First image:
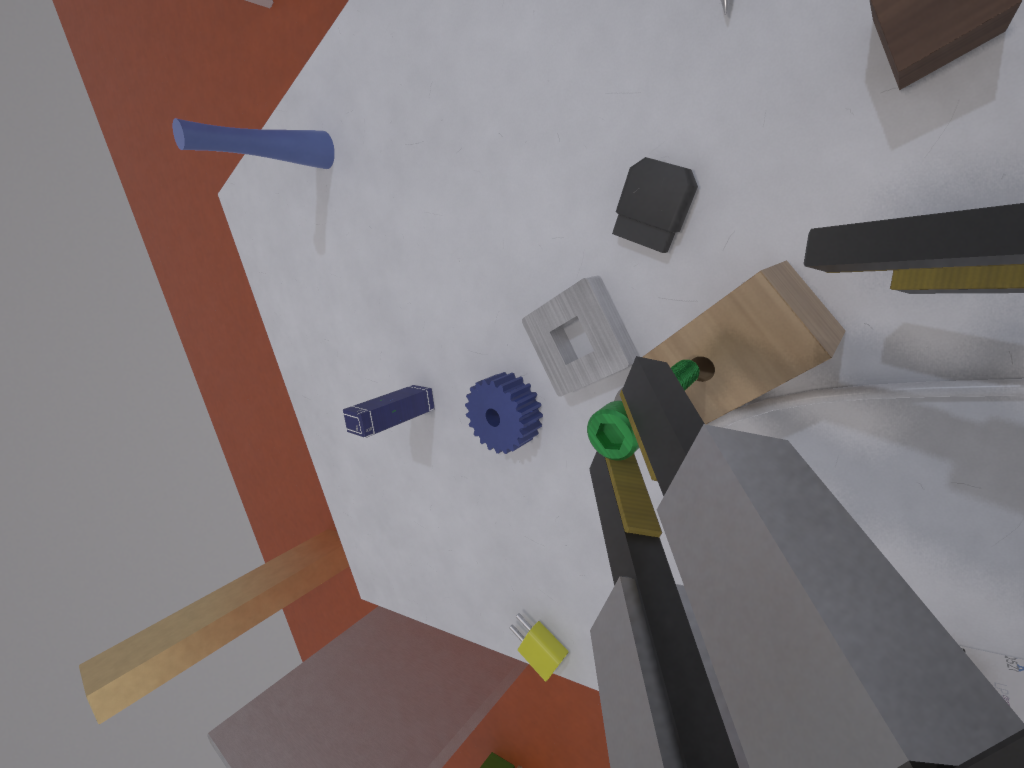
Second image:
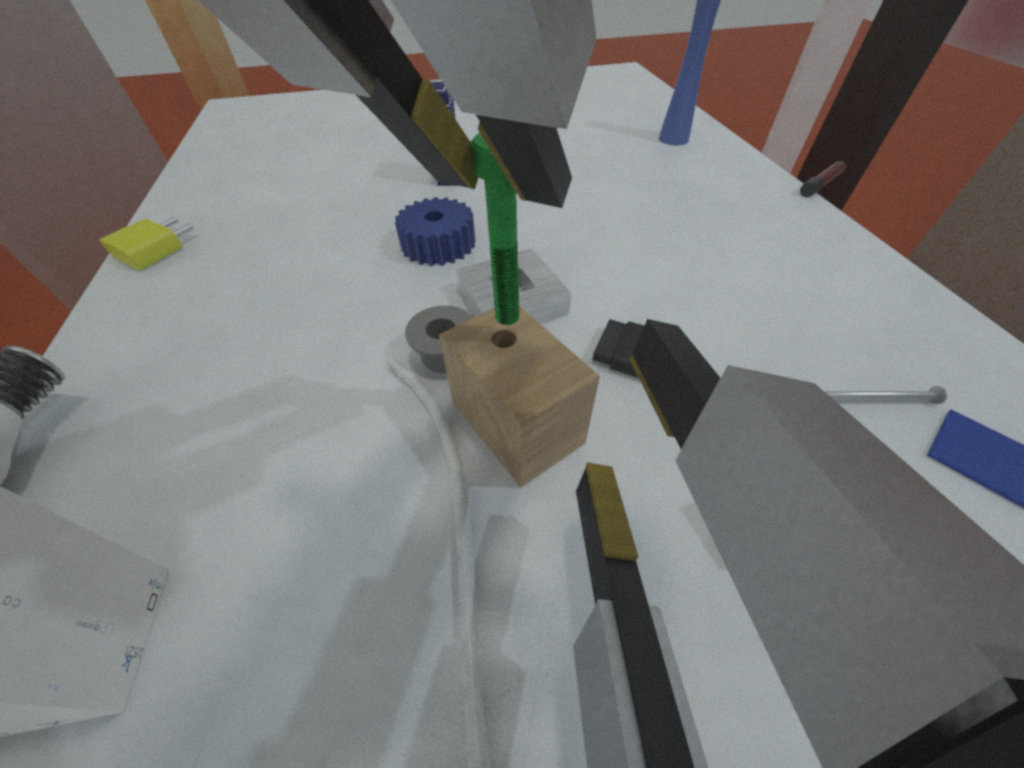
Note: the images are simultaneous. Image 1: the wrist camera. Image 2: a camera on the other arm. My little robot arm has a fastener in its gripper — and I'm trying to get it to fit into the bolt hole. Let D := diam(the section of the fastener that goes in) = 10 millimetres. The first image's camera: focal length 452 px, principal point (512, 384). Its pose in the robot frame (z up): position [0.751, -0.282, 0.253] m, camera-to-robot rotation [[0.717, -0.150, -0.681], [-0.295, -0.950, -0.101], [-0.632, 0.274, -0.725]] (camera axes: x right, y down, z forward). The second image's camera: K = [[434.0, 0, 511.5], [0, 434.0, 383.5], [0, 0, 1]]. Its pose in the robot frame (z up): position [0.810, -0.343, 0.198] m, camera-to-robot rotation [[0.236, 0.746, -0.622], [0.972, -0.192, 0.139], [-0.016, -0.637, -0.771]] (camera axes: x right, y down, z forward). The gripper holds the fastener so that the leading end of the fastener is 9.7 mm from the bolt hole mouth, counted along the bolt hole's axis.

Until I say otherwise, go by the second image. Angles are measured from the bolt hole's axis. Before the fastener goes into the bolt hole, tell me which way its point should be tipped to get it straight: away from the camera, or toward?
Toward
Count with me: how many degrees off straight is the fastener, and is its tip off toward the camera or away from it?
2 degrees, away from the camera.
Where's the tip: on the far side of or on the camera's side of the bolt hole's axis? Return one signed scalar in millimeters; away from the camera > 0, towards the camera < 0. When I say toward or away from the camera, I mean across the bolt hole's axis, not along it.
2.2
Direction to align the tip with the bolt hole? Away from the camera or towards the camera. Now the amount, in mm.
2.2 mm towards
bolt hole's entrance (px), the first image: (701, 369)
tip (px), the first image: (687, 370)
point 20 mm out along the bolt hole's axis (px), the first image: (683, 382)
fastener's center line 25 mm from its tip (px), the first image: (664, 390)
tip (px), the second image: (507, 317)
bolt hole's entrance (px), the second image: (504, 338)
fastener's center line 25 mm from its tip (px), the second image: (504, 266)
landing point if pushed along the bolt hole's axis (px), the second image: (508, 335)
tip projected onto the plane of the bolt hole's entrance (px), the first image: (695, 364)
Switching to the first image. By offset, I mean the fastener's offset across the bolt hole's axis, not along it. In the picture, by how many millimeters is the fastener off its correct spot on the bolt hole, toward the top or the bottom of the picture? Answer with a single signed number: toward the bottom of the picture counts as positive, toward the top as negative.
-1.3 mm
